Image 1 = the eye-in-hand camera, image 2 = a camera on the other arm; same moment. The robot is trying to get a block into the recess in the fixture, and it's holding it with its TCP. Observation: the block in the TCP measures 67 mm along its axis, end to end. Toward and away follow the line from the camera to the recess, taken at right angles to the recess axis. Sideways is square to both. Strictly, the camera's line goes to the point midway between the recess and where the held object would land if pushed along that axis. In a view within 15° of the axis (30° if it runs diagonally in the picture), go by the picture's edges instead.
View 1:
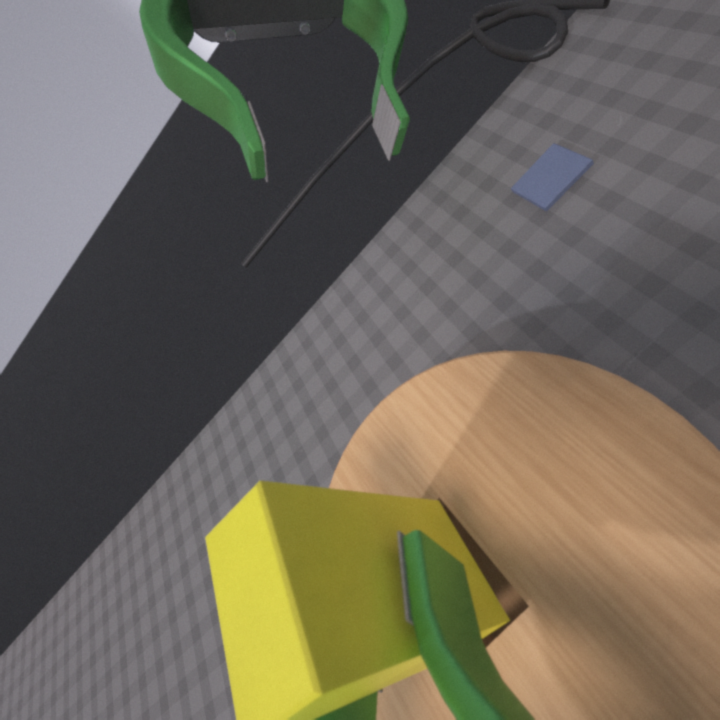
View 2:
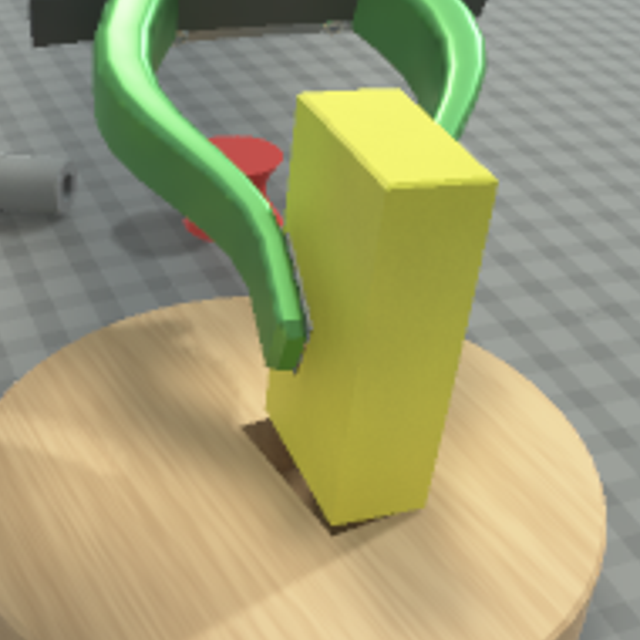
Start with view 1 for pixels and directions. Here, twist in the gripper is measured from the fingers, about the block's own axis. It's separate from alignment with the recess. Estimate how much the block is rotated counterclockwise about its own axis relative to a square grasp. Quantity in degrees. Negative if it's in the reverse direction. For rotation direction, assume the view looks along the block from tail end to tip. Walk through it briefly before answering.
Across its tip, its midline runs from [419, 520] to [481, 635]
Square in the fingers, that would run from [423, 516] to [475, 638]
So it's rolled about 7° counterclockwise
So: +7
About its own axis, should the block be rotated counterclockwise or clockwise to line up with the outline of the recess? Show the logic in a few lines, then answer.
Across its tip, its midline runs from [419, 520] to [481, 635]
Matched to the recess, that would run from [414, 525] to [488, 630]
So it's rolled about 8° clockwise
So: counterclockwise
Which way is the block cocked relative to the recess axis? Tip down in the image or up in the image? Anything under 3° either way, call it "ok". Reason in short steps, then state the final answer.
Tip at [447, 572]
50 mm back along its center line: [321, 589]
If it were straight, that would be at [332, 593]
The difference has a component of 5.6 px up in the image
At about 5.94 px/mm, that's 5.6 / 5.94 = 0.9 mm
Its tail end leans asin(0.9 / 50) = 1° that way, so its tip points down in the image
So: ok
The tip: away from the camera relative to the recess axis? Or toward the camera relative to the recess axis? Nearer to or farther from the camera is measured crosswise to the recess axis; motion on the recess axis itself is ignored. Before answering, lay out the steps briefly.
View 1: tip at [447, 572], recess at [456, 570]
View 2: tip at [341, 459], recess at [329, 463]
Let g be the gap along the axis, d the offset away from view 1's camera, and s the offset downward in view 1
s ≈ 0.1 mm
In view 1 it looks 2.6 mm out along the axis: 0.42 g + 0.91 d = 2.6
In view 2 it looks 1.1 mm out along the axis: 0.77 g + 0.06 d + 0.63 s = 1.1
Solving: g = 1.2 mm, d = 2.3 mm
So: away
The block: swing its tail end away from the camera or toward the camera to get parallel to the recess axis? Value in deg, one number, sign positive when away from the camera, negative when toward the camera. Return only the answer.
-3
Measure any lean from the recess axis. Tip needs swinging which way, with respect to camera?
Away from the camera.
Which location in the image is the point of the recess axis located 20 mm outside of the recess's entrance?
[422, 576]
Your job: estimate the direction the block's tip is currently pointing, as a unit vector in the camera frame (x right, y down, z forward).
[0.64, 0.30, 0.71]
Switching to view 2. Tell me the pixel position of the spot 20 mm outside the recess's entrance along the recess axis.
[336, 376]
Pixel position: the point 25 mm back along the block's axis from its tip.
[359, 350]
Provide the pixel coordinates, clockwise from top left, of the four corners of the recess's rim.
[239, 426], [326, 400], [424, 503], [332, 536]
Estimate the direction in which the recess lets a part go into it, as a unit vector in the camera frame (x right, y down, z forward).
[-0.01, 0.69, 0.73]
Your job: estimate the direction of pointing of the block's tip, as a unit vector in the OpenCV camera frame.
[-0.06, 0.67, 0.74]
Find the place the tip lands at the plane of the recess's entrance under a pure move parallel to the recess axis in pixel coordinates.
[341, 463]
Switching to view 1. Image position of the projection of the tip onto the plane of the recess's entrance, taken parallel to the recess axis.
[449, 572]
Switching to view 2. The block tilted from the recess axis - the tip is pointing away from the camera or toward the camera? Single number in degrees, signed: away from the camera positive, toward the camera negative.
+1
